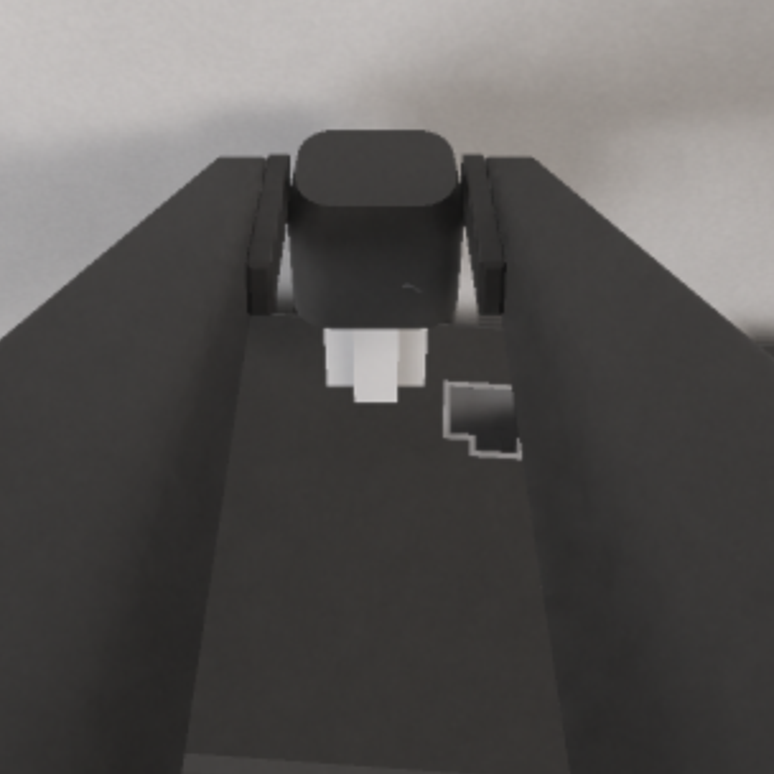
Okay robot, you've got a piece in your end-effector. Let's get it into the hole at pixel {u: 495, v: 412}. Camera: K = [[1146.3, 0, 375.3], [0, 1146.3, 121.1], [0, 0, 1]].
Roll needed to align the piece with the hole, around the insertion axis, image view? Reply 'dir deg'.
cw 3

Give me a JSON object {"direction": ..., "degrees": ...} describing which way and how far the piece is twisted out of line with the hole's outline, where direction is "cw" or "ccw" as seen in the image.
{"direction": "ccw", "degrees": 3}
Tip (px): (375, 363)
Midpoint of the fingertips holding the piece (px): (375, 175)
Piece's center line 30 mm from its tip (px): (375, 197)
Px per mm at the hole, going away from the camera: 6.8
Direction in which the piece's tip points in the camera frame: [0.00, 0.72, 0.69]
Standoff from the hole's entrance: 9.1 mm
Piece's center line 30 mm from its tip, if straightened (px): (382, 198)
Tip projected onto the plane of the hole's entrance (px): (374, 404)
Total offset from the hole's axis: 15.5 mm
